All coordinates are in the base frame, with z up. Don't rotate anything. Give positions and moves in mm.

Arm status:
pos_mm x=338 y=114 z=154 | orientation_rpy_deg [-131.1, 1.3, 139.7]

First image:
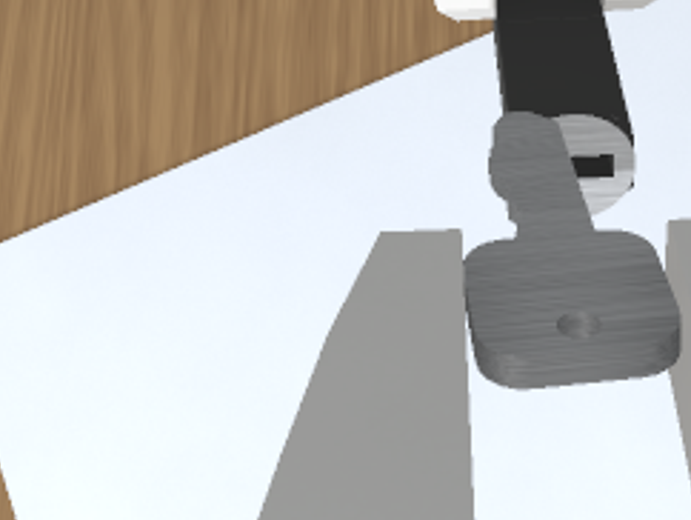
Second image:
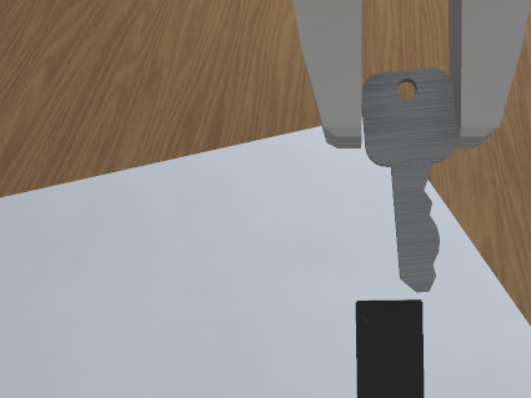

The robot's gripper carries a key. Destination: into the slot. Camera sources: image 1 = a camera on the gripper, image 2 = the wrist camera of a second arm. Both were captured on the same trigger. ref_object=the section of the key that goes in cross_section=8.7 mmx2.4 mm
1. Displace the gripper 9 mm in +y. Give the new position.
x=338 y=123 z=154
